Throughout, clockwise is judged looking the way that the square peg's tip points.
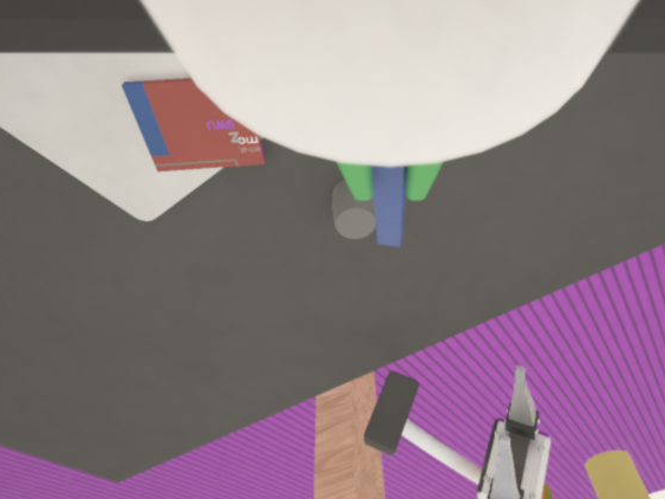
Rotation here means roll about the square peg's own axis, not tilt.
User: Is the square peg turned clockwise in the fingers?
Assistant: Yes
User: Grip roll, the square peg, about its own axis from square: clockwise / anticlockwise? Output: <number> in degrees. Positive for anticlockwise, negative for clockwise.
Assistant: -9
